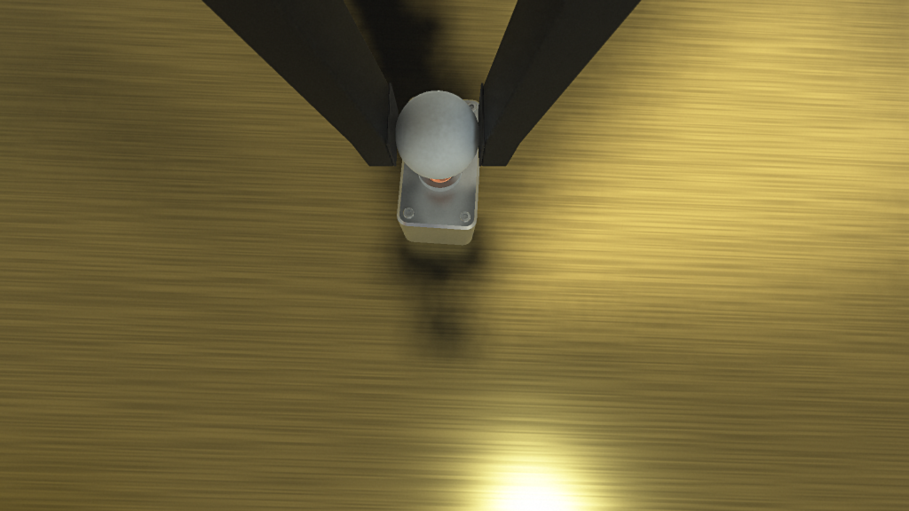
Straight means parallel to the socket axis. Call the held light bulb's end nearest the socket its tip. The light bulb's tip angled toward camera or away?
away

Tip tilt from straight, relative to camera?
3° away from the camera.

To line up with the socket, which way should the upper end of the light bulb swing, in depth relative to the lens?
Away from the lens

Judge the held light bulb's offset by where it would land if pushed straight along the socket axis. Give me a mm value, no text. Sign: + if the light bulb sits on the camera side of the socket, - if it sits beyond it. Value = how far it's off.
2
